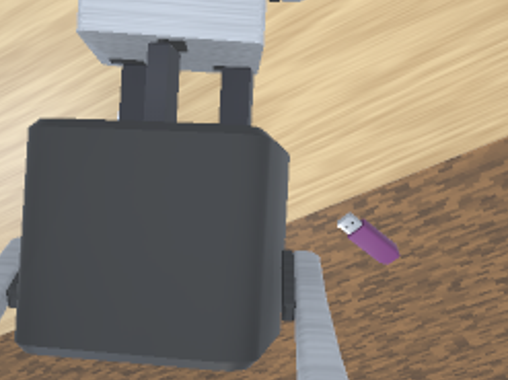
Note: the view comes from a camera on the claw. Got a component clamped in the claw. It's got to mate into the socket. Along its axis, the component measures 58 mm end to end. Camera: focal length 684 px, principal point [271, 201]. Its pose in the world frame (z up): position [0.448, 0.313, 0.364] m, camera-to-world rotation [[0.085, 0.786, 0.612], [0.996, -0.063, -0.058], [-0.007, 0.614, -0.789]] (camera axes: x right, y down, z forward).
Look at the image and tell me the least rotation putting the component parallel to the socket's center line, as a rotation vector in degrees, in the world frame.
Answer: [0, 0, 0]

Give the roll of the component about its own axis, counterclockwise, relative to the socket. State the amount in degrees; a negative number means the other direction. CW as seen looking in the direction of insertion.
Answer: 12

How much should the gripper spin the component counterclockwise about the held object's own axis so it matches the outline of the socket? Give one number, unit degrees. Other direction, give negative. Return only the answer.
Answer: -12

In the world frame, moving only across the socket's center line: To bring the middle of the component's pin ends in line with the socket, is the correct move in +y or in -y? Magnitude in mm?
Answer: 0.0 mm

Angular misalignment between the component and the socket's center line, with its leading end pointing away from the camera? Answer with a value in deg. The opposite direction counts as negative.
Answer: 0

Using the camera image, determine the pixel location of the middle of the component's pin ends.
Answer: [175, 56]

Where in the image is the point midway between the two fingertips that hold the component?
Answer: [166, 250]

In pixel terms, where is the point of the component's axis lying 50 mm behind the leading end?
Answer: [161, 304]

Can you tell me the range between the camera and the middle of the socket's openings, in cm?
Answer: 14.2 cm

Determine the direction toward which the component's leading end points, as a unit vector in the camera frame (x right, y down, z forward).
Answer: [0.06, -1.00, 0.03]

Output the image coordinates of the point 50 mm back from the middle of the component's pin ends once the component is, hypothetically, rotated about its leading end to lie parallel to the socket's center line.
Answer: [161, 304]

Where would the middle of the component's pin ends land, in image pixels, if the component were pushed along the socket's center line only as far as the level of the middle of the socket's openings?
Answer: [176, 55]
